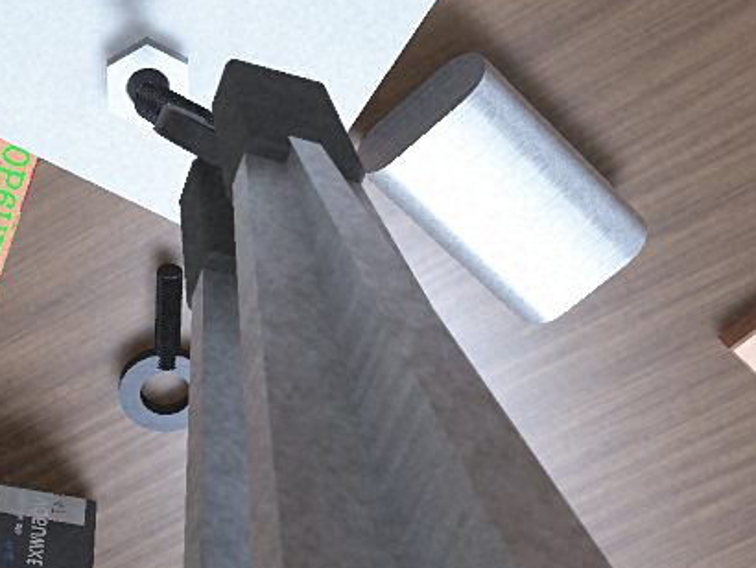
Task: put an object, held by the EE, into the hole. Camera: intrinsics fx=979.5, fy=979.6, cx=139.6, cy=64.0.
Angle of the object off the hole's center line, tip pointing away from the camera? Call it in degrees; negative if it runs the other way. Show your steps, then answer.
Tip at (150,100)
20 mm back along its center line: (201,131)
If it were straight, that would be at (152,158)
The difference has a component of 22.1 px nearer to the camera
At about 6.8 px/mm, that's 22.1 / 6.8 = 3.3 mm
Its back end leans asin(3.3 / 20) = 9° that way, so its tip points further from the camera
So: 9
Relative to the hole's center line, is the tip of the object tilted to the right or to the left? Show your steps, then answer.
Tip at (150,100)
20 mm back along its center line: (201,131)
If it were straight, that would be at (152,158)
The difference has a component of 50.0 px to the right
At about 7.51 px/mm, that's 50.0 / 7.51 = 6.7 mm
Its back end leans asin(6.7 / 20) = 20° that way, so its tip points to the left
So: Left
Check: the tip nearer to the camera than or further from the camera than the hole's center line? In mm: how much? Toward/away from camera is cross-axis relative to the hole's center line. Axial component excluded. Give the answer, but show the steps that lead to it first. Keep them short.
Tip at (150,100), hole at (148,88)
Gap along the axis ≈ 7.9 mm
Pushed straight in, it lands at (150,81)
Its miss has a component of 7.0 px nearer to the camera
Scale that way ≈ 5.8 px/mm
Offset = 7.0 / 5.8 = 1.2 mm
So: 1.2 mm nearer
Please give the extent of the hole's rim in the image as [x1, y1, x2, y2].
[127, 68, 169, 107]
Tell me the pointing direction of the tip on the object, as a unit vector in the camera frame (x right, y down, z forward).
[-0.33, -0.17, 0.93]
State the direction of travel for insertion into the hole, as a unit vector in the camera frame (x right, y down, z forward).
[0.00, -0.35, 0.94]
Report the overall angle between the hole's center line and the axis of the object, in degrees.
22
